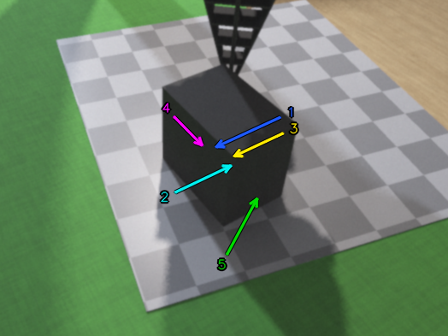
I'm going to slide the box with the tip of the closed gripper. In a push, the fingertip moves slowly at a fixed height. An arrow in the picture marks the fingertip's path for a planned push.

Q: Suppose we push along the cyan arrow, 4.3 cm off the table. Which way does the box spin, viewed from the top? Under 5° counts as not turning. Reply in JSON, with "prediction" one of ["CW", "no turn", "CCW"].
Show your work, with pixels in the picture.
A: The push goes from [175, 192] to [230, 166].
In the picture, it goes mostly right.
The center of mass is at [223, 142]. Projected to the push's height, it's at [224, 134].
The push's line passes below the center of mass.
Pushing right, below the center of mass, turns it counterclockwise.
Answer: {"prediction": "CCW"}
